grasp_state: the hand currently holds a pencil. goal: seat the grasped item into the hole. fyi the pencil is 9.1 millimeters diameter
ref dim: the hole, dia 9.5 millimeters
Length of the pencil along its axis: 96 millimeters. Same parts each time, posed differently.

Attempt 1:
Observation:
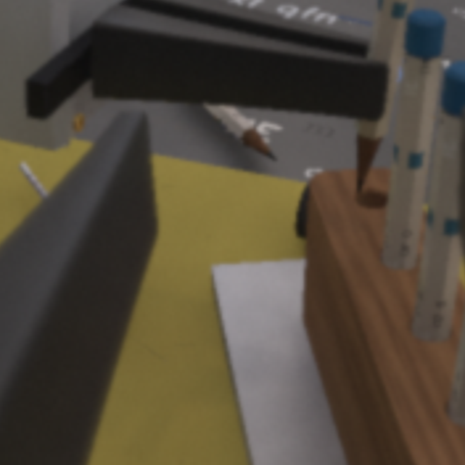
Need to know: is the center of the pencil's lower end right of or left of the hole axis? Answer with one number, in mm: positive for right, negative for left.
-4.0

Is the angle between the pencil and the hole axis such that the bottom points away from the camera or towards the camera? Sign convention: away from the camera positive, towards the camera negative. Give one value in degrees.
5.8

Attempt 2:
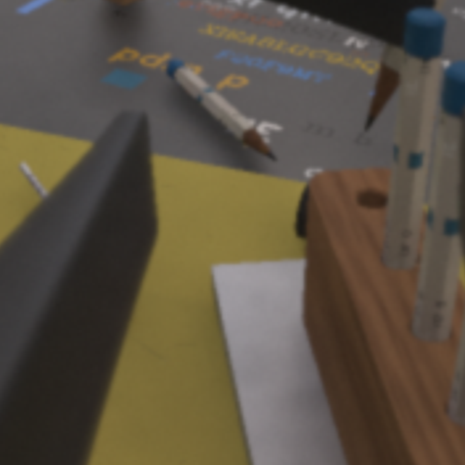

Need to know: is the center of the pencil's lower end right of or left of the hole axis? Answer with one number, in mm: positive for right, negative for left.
-3.5

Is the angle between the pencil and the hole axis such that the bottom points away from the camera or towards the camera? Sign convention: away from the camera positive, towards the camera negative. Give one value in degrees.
1.6

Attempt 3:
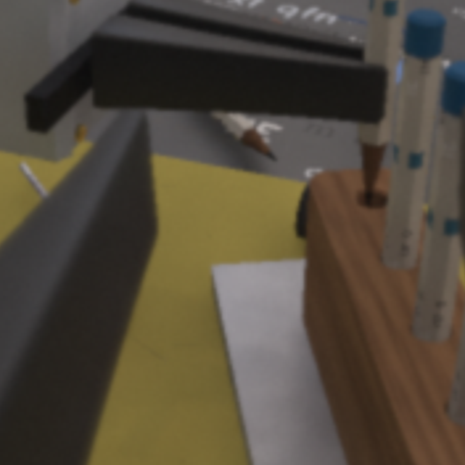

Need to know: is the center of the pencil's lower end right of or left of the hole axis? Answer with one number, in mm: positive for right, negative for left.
-1.1

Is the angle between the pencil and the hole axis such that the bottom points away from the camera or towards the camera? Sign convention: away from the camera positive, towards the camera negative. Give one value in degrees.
-0.1

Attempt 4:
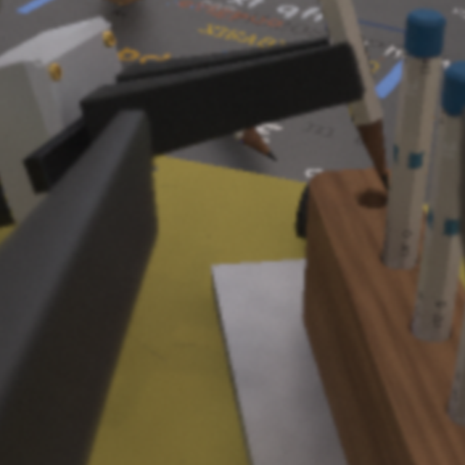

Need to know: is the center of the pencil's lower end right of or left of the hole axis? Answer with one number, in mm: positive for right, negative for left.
4.1

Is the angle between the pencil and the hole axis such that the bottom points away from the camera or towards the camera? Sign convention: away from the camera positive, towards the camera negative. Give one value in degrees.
-10.2

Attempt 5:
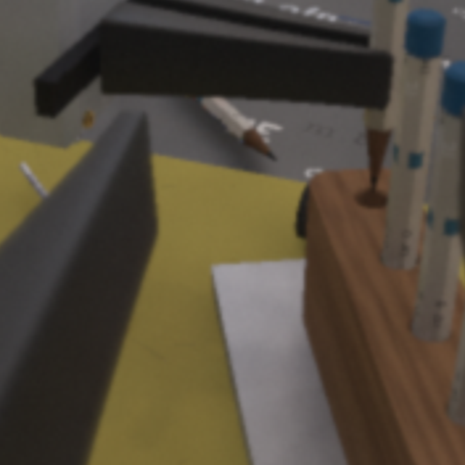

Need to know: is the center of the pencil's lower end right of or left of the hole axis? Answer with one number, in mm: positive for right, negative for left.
0.0

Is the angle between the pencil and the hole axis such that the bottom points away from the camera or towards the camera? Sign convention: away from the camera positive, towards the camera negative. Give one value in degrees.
0.0

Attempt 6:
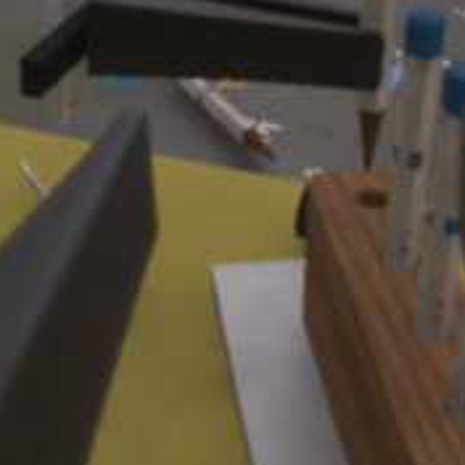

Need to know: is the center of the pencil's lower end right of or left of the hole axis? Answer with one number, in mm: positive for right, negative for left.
-2.1

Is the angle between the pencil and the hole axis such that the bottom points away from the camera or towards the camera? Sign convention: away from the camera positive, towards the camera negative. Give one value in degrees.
4.3
